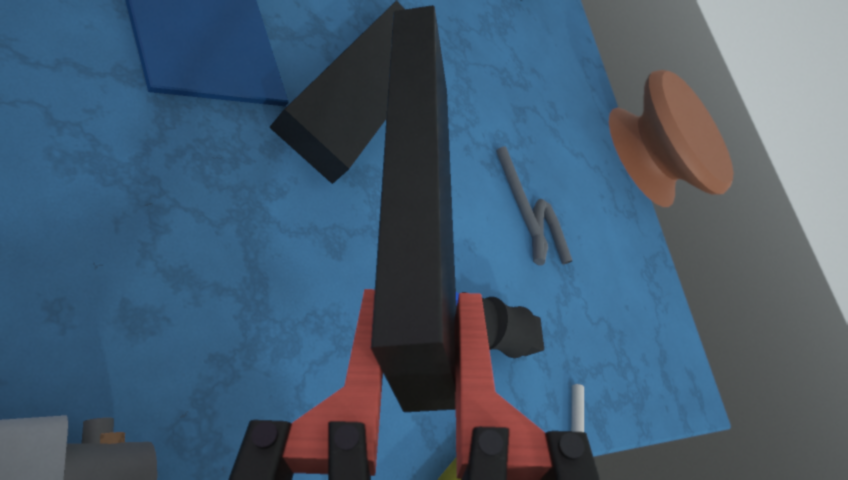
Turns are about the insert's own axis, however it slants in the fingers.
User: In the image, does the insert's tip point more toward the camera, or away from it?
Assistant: away

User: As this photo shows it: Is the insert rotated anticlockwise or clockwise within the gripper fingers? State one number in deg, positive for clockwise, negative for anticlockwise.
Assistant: -11
